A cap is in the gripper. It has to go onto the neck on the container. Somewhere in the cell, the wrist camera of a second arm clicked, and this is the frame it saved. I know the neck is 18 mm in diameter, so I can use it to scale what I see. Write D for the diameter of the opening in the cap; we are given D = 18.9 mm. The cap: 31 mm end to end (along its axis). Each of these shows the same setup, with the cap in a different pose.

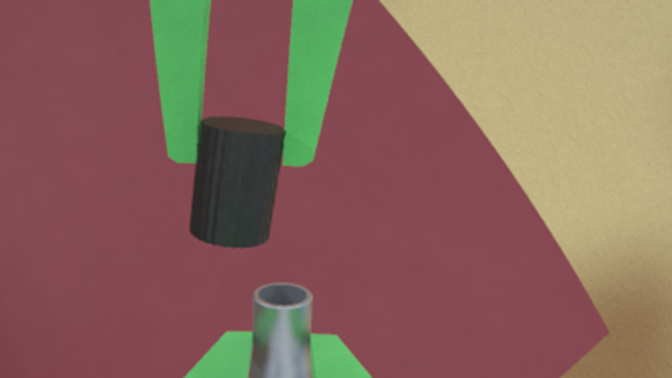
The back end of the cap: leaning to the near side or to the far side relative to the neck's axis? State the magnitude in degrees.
near side, 2°
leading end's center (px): [229, 232]

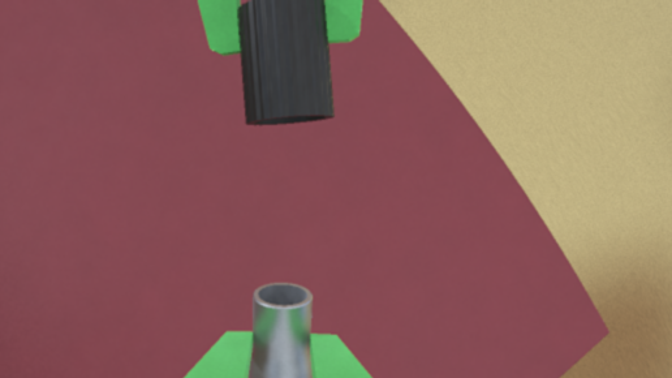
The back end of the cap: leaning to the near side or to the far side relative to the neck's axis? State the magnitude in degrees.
far side, 12°
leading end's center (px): [290, 120]

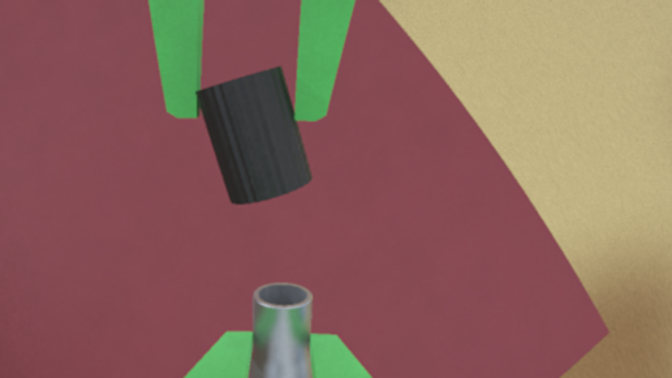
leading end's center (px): [271, 189]

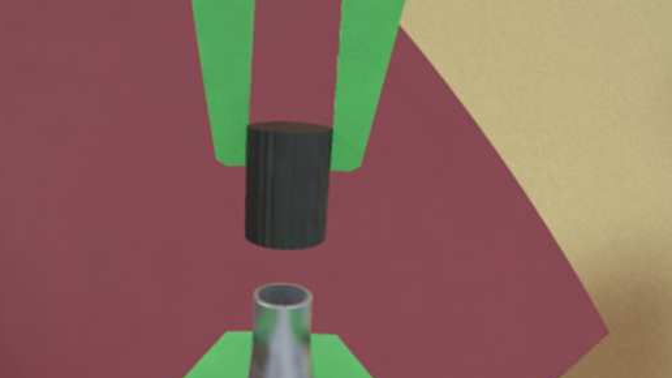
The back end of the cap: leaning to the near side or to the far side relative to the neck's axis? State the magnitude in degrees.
0°
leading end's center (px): [285, 236]

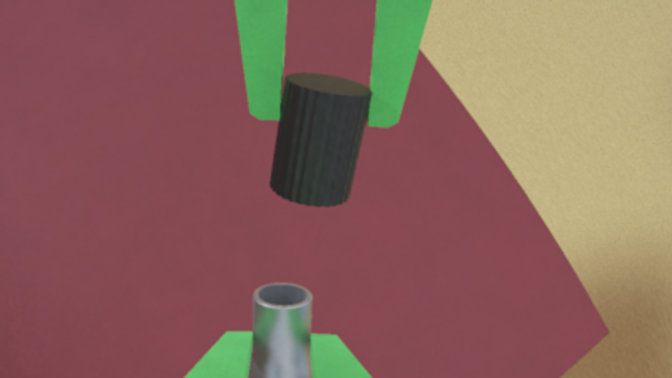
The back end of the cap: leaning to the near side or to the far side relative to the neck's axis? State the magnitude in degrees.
near side, 10°
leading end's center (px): [309, 189]

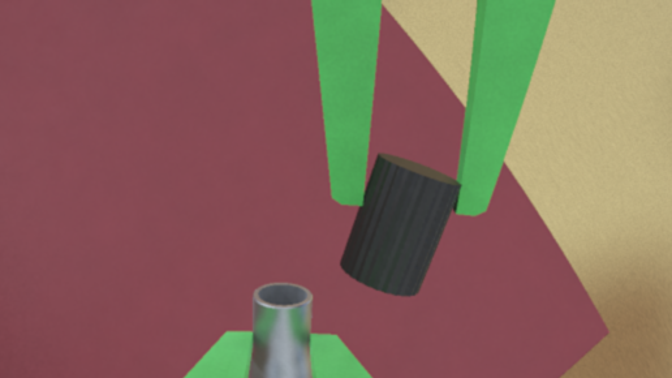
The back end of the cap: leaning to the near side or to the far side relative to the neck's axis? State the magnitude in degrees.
far side, 2°
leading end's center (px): [379, 276]

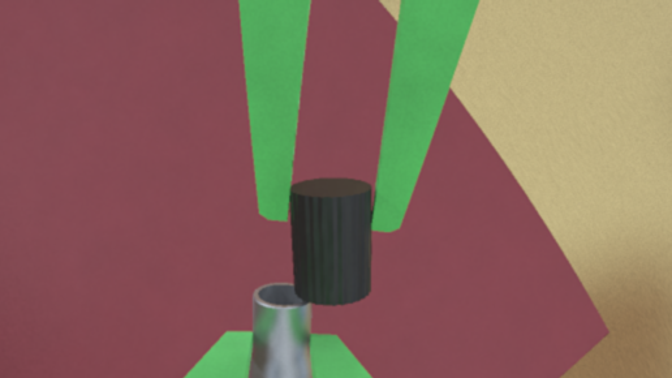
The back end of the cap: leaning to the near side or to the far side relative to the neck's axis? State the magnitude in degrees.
0°
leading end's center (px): [332, 289]

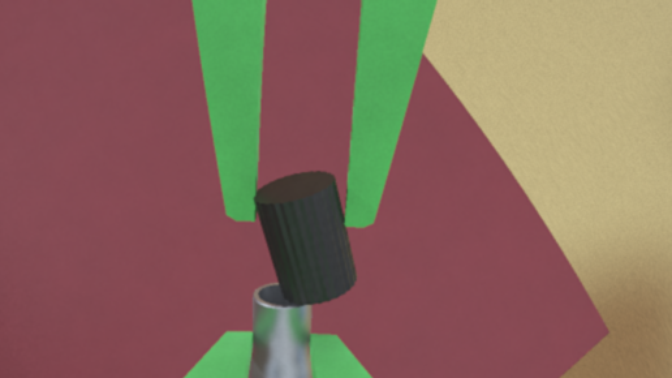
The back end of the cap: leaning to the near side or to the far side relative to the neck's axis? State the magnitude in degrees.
near side, 6°
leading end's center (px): [319, 283]
